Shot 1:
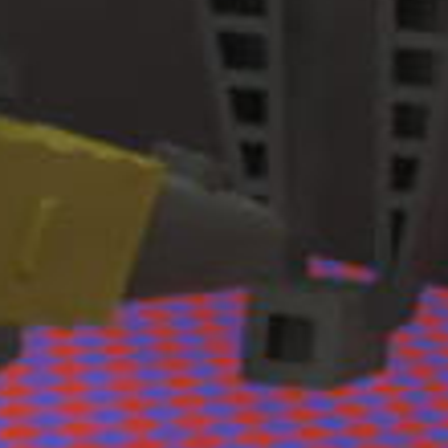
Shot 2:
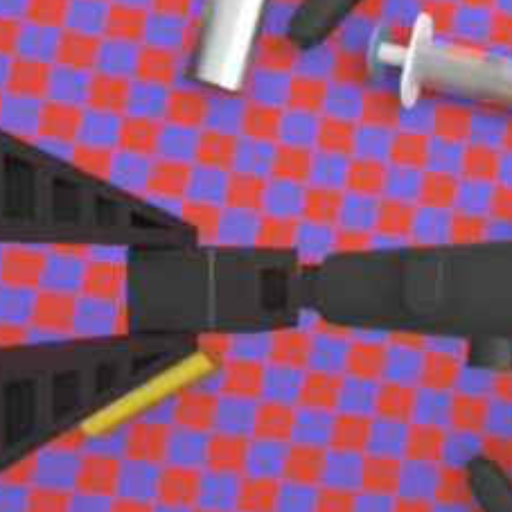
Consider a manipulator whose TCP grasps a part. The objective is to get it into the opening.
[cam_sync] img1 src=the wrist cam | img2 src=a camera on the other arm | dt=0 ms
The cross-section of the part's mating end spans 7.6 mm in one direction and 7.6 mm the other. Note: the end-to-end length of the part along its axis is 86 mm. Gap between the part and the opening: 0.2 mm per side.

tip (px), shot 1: (253, 244)
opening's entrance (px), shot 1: (290, 338)
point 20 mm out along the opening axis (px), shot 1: (233, 354)
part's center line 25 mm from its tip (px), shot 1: (170, 236)
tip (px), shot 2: (311, 289)
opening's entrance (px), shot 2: (274, 288)
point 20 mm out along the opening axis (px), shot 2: (375, 288)
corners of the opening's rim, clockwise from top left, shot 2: (262, 268), (287, 267), (287, 308), (262, 310)
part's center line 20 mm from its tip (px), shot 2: (420, 291)
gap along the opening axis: 17.1 mm
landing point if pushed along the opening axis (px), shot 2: (215, 289)
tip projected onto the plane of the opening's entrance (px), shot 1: (301, 238)
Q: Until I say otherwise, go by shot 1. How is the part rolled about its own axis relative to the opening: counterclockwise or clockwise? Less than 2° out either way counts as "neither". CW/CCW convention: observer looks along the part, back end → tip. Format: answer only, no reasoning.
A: clockwise
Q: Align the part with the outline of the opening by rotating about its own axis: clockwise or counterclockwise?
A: counterclockwise
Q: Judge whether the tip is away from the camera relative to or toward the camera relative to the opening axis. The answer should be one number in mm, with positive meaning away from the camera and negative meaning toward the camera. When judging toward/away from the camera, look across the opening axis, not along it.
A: -5.0
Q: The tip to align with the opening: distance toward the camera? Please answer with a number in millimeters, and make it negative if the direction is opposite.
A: -5.0
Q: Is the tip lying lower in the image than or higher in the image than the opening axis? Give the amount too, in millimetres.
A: higher, 16.0 mm
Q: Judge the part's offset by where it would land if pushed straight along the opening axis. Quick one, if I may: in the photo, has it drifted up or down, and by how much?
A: Up, 16.0 mm
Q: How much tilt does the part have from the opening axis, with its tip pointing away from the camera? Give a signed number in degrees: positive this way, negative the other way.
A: 1.2
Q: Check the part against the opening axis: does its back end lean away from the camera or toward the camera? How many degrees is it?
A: toward, 1.2°
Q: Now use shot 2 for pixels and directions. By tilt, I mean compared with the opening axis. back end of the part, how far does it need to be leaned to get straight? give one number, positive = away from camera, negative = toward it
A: +5.4°
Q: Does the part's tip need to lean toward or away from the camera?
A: It needs to lean toward the camera.
